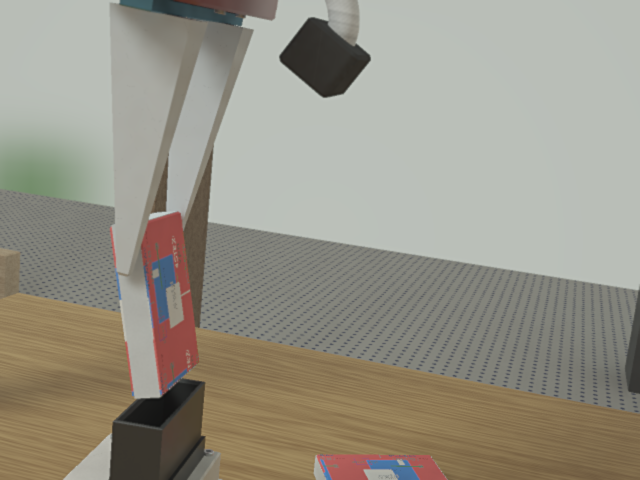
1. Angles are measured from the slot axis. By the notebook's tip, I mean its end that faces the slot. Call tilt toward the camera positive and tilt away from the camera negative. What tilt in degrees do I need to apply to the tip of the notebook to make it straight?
-6°
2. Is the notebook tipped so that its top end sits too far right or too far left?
left
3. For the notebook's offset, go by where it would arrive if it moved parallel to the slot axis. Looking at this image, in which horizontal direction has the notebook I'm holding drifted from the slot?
To the right.
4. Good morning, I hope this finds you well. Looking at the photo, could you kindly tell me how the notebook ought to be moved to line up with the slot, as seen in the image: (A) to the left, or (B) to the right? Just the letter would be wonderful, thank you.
A
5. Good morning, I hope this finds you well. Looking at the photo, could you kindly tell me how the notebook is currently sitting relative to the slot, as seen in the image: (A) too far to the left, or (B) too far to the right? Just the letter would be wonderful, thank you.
B
